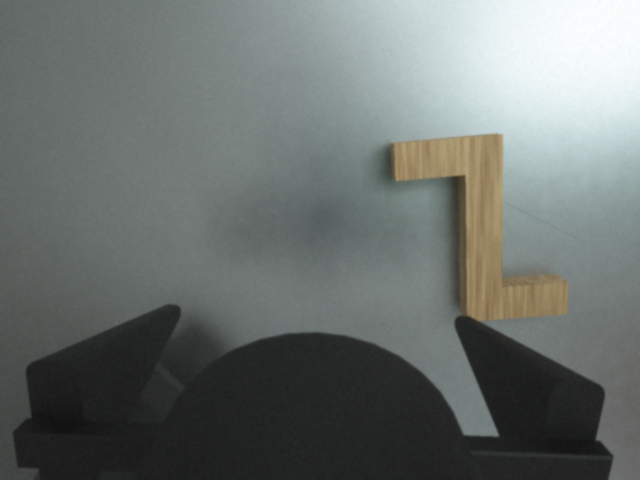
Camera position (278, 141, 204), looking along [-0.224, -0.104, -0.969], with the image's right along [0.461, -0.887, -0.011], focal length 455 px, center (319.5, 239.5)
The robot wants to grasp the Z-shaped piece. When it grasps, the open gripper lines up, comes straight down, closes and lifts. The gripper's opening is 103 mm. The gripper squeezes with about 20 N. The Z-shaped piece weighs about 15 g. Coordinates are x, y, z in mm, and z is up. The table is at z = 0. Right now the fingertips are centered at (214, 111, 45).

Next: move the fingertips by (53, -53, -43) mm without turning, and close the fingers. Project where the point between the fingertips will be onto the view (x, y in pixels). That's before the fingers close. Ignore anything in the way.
(477, 232)

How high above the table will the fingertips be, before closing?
2 mm

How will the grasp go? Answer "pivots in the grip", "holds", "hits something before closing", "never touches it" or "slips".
holds

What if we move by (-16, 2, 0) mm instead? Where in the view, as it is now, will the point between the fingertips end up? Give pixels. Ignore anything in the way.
(294, 349)

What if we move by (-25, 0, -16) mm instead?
(291, 349)

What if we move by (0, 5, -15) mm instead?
(307, 296)
